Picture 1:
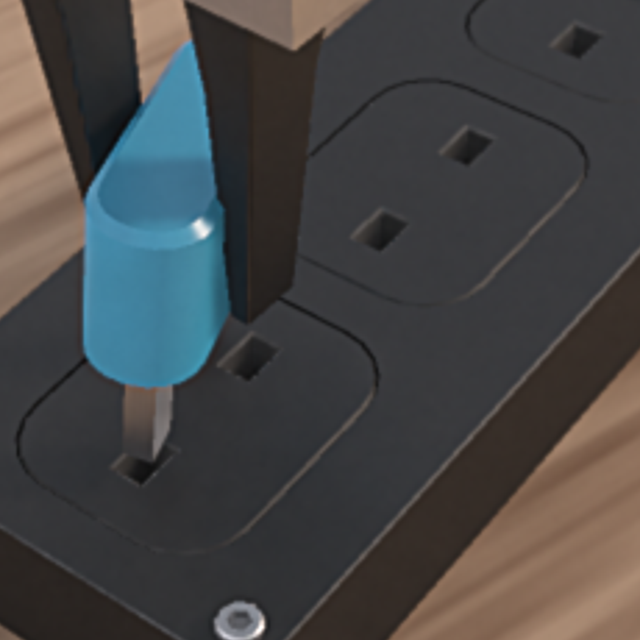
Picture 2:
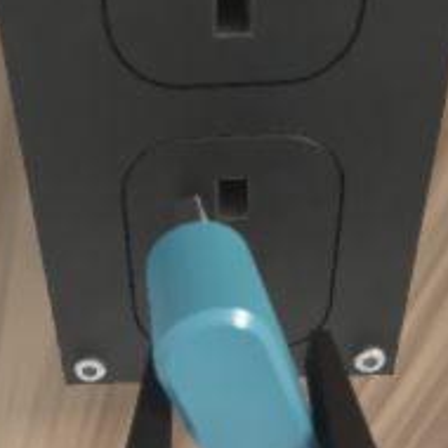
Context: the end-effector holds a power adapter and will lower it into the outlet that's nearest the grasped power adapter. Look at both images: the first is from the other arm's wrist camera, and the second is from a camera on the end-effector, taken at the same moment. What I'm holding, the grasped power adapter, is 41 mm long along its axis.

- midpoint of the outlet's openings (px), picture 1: (198, 406)
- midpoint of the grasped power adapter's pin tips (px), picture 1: (176, 385)
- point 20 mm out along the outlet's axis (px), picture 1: (189, 294)
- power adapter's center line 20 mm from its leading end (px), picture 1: (184, 269)
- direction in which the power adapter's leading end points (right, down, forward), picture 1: [-0.06, 0.62, 0.78]
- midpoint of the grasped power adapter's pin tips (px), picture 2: (214, 267)
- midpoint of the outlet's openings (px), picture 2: (232, 255)
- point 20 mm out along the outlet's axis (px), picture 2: (240, 332)
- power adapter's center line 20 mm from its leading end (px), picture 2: (230, 338)
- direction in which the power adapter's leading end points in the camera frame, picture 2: [-0.07, -0.57, 0.82]
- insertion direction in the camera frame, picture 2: [0.00, -0.65, 0.76]
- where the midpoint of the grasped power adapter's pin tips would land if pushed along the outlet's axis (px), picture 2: (214, 258)
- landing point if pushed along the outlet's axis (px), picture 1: (177, 398)
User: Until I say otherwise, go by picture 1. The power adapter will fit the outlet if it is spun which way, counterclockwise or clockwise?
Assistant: clockwise
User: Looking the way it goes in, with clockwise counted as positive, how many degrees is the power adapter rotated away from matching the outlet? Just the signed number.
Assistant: -19
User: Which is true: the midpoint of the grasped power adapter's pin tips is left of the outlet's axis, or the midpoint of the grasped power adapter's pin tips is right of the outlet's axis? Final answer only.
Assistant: left
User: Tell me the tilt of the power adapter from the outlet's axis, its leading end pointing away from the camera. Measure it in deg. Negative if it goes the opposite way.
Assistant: -1
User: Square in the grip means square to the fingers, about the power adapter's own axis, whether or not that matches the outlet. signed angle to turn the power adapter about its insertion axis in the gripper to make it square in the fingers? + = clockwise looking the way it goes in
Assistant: +22°
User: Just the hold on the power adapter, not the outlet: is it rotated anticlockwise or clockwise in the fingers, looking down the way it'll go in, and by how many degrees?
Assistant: Anticlockwise, 22°
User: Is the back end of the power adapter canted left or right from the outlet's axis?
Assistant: right
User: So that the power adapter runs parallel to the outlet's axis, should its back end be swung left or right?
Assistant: left
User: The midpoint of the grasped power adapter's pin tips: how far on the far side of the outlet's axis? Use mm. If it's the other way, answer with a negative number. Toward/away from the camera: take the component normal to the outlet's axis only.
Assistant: +1.6
